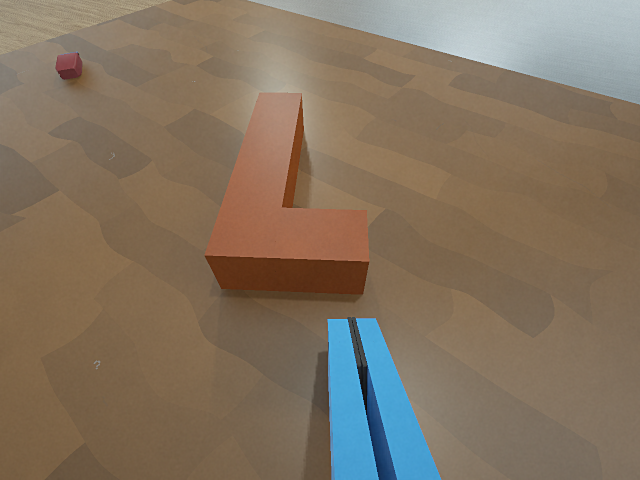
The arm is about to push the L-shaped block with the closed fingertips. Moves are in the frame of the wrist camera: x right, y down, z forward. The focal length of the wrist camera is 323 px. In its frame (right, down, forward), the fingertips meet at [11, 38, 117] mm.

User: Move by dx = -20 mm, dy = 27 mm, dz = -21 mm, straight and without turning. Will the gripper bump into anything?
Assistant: No

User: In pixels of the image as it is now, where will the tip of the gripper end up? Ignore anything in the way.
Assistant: [289, 460]

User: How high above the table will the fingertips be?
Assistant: 14 mm
